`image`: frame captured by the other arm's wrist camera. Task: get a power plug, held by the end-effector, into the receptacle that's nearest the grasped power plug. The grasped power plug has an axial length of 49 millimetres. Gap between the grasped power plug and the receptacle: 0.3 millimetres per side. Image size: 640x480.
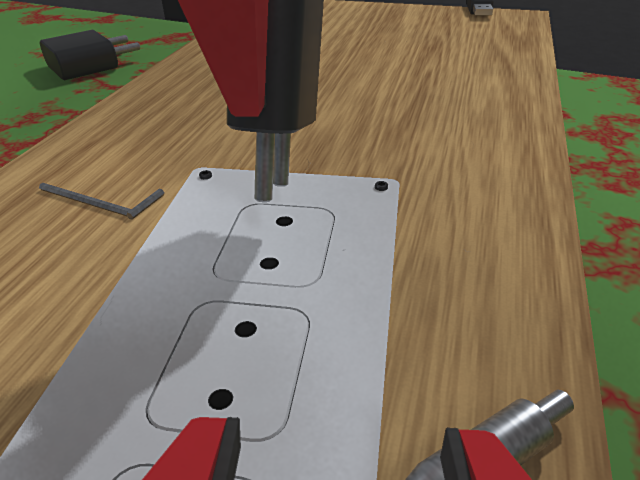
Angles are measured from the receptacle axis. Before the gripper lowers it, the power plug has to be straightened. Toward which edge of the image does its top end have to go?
Left

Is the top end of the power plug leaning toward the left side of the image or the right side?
Right side

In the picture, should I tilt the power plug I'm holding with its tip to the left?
No

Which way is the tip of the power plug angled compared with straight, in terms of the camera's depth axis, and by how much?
Toward the camera, 19°
